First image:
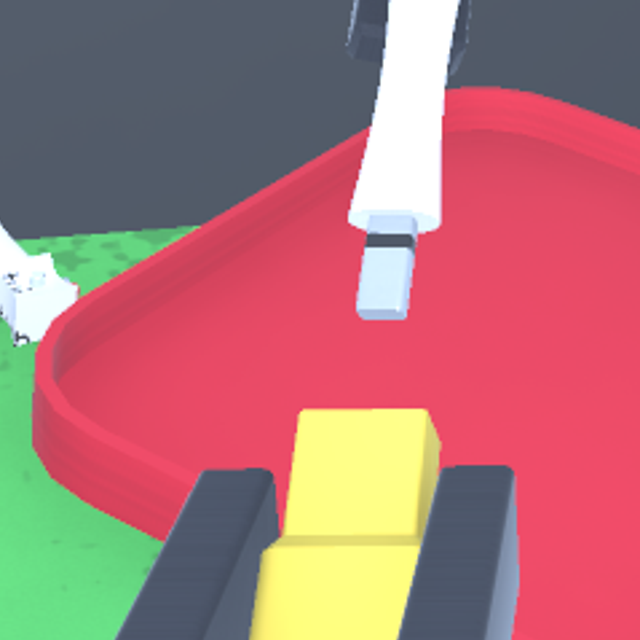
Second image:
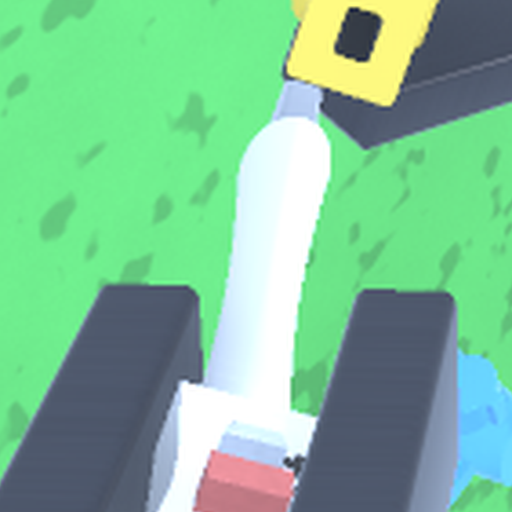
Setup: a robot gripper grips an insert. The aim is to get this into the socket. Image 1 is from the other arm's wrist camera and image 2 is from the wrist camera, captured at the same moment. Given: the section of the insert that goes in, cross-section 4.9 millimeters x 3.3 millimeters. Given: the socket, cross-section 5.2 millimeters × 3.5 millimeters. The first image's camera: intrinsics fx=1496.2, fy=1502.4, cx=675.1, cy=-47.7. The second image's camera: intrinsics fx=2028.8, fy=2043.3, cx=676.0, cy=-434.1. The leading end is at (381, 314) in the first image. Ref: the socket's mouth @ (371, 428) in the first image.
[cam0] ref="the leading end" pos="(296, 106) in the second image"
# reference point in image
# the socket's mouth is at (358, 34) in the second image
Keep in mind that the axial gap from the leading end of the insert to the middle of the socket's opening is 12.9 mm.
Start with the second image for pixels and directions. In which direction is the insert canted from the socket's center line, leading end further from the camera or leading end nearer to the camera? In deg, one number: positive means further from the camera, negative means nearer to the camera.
2
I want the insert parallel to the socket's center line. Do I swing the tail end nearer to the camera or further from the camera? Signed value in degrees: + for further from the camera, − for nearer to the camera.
2
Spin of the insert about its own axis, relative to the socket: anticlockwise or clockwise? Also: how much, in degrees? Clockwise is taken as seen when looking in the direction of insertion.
1° clockwise
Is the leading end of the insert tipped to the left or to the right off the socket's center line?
left
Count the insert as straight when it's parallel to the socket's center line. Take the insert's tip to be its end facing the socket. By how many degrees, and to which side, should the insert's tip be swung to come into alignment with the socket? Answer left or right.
3 degrees, right
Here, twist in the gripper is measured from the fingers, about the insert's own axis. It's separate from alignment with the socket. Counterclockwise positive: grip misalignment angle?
-21°
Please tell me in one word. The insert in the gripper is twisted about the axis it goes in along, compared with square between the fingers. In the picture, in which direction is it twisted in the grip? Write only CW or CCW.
CW
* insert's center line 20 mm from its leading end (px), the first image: (405, 137)
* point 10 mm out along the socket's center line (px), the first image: (382, 328)
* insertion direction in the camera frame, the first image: [0.01, 0.80, -0.59]
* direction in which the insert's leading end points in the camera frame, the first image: [-0.03, 0.84, -0.55]
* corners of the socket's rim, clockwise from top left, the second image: (348, 4), (385, 16), (367, 65), (331, 53)
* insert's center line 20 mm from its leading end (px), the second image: (272, 240)
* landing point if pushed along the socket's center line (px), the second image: (318, 33)
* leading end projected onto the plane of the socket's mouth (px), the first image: (366, 440)
